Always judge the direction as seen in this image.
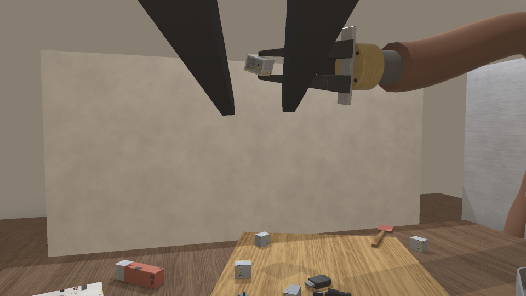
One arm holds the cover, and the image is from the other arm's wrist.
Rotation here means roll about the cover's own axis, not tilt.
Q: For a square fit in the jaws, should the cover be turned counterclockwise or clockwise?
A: Counterclockwise
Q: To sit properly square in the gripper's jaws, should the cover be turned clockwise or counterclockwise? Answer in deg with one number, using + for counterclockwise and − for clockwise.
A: +15
